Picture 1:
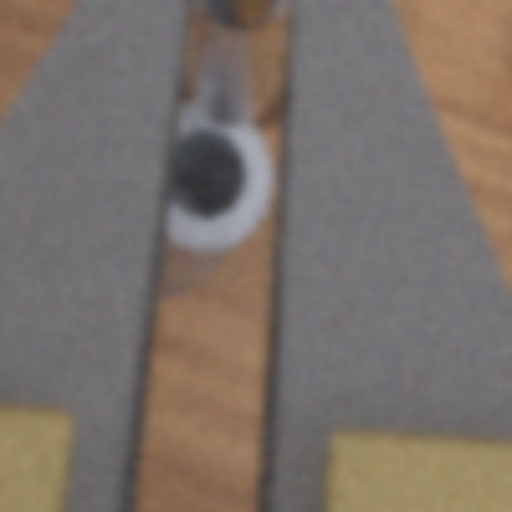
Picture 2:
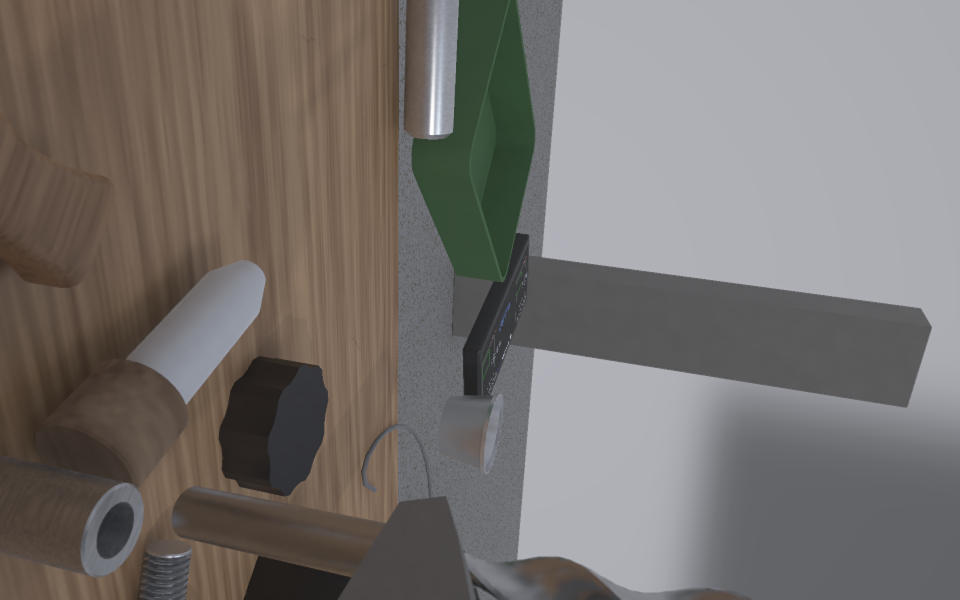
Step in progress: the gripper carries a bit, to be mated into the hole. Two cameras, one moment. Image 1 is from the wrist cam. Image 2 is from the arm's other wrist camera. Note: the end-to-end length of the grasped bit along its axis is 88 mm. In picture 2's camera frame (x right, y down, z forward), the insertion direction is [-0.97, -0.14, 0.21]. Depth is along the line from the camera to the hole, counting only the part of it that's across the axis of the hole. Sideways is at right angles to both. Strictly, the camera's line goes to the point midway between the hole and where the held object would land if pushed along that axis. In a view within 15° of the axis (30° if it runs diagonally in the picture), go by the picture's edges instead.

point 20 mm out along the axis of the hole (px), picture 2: (231, 557)
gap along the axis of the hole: 9 mm
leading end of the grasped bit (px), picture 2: (186, 511)
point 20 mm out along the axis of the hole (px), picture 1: (251, 115)
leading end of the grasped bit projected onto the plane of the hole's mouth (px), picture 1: (214, 112)

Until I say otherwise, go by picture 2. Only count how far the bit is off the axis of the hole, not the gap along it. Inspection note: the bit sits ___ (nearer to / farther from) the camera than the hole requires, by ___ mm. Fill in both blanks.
Farther from, 3 mm

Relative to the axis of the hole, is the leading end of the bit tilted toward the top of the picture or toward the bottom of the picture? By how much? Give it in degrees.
0°

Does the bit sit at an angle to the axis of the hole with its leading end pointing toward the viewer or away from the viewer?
away

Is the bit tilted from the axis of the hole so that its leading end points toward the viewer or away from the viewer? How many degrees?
13° away
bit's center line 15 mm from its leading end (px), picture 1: (235, 51)
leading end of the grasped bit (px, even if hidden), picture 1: (232, 86)
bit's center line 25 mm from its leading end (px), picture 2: (317, 538)

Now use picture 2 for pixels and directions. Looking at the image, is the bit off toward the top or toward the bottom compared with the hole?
It's off toward the top of the image.

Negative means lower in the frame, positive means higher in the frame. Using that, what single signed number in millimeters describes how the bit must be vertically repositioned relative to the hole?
-5 mm
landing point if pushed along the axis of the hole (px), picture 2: (138, 500)
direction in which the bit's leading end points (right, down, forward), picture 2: [-0.91, -0.05, 0.41]
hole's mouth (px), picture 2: (115, 530)
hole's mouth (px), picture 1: (206, 173)
